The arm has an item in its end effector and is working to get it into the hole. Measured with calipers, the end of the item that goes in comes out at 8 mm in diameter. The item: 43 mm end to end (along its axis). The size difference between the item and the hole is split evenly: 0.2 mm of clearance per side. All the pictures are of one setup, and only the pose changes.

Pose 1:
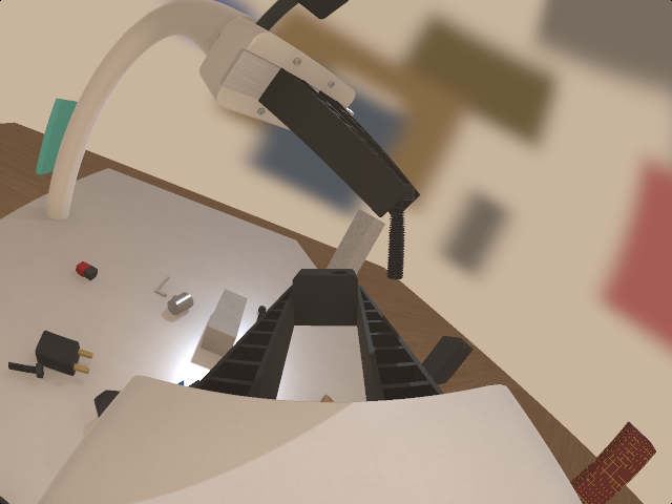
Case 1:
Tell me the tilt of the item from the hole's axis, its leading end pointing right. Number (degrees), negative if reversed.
-1

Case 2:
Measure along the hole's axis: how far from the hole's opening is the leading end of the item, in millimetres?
1.4 mm

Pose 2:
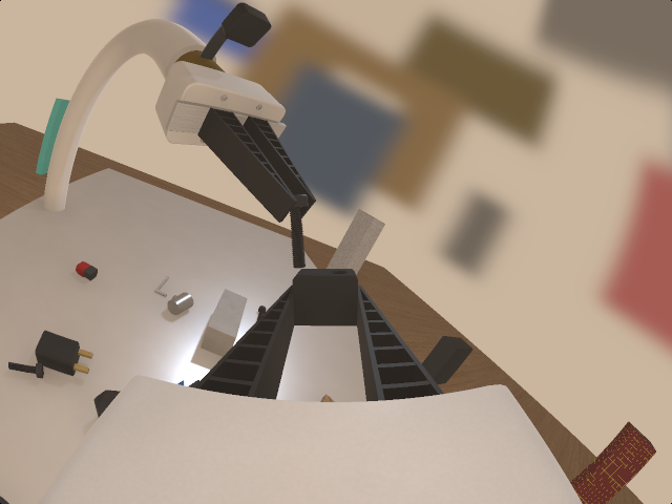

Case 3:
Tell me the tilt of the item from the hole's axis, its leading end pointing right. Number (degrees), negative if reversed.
3

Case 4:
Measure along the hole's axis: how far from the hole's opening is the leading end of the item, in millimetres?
0.5 mm

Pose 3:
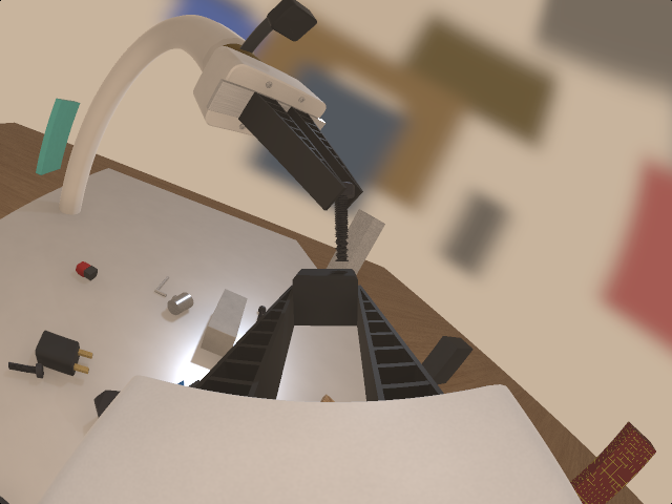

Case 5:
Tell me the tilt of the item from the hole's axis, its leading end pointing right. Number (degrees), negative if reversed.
1

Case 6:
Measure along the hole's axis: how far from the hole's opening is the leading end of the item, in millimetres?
5.8 mm

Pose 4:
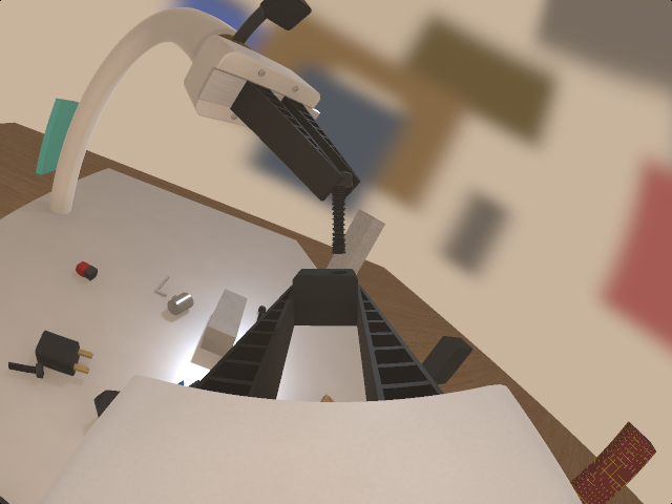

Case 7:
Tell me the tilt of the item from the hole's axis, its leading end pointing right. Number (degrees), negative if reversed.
0

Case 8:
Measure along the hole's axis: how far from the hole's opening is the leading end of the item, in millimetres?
10.6 mm

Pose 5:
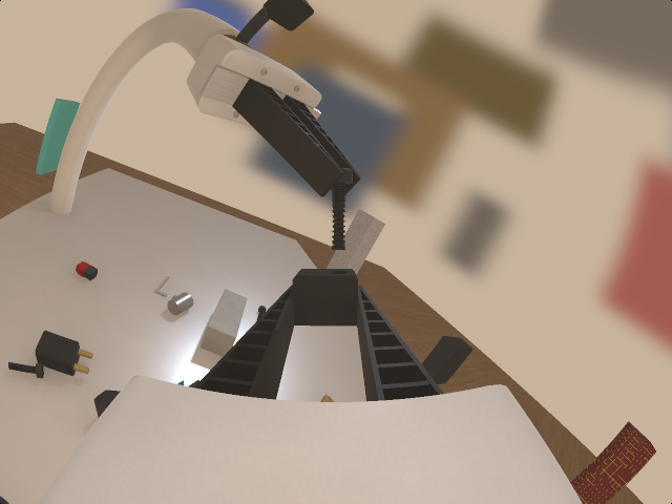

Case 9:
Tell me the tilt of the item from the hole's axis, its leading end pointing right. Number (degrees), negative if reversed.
0

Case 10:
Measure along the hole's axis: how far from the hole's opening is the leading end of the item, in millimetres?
12.6 mm

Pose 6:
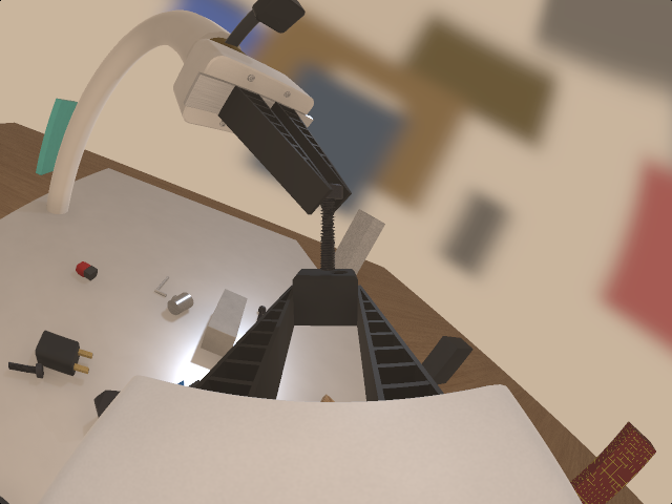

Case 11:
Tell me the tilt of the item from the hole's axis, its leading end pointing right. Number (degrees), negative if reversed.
0

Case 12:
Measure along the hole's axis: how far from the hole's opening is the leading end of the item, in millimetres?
2.9 mm

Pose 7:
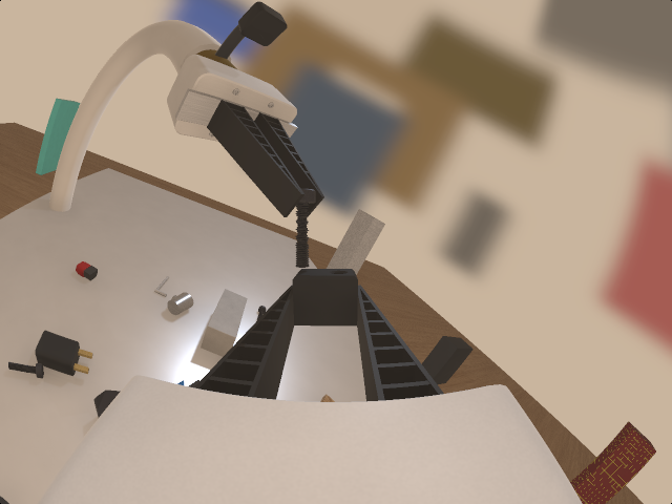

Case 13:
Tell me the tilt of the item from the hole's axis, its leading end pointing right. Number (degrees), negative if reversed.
0

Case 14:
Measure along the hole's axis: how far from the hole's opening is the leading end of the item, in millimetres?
2.3 mm

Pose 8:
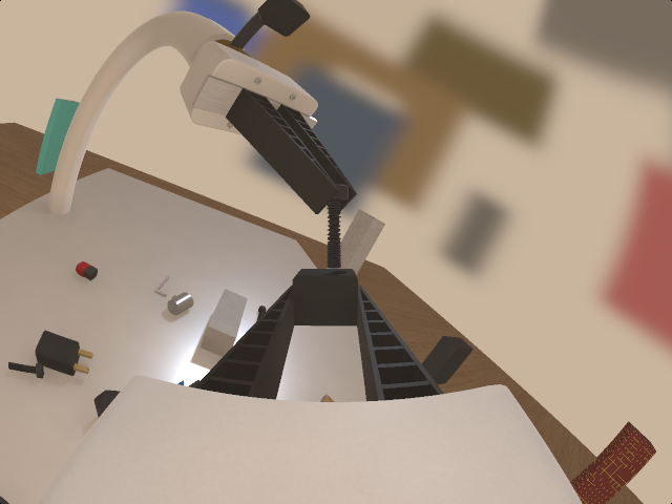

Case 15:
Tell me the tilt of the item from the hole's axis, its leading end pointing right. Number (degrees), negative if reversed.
0

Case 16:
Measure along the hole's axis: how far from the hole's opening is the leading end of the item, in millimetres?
3.4 mm
